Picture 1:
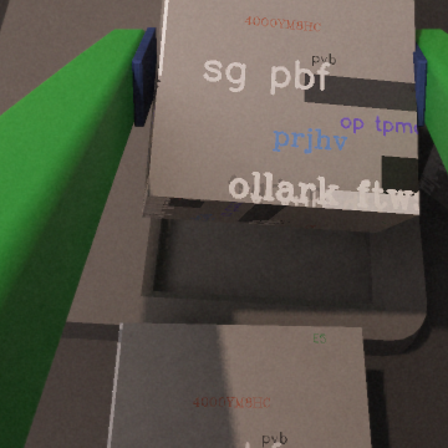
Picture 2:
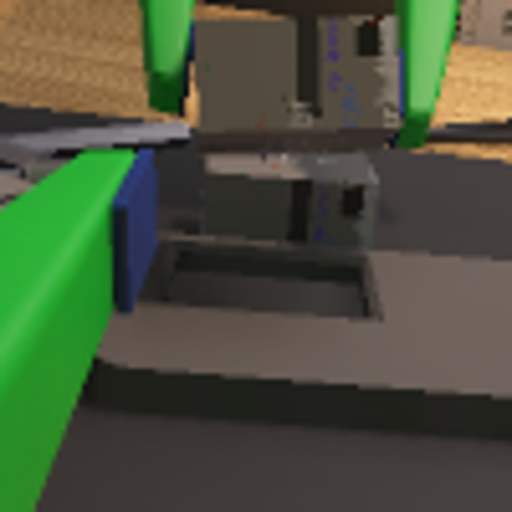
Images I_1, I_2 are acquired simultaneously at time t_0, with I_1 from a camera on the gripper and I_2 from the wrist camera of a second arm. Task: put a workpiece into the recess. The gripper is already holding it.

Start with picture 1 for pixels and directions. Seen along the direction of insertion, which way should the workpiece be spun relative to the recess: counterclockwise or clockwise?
It should be spun clockwise.
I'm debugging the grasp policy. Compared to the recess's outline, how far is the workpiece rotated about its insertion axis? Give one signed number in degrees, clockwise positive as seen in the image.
-2°
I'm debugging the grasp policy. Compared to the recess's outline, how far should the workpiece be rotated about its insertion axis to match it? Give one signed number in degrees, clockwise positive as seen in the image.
2°
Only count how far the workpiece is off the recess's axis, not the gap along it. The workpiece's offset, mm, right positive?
-2.2 mm
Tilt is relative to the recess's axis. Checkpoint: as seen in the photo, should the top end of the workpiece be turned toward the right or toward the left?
left
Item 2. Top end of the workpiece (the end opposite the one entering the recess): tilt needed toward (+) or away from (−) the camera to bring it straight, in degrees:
-19°
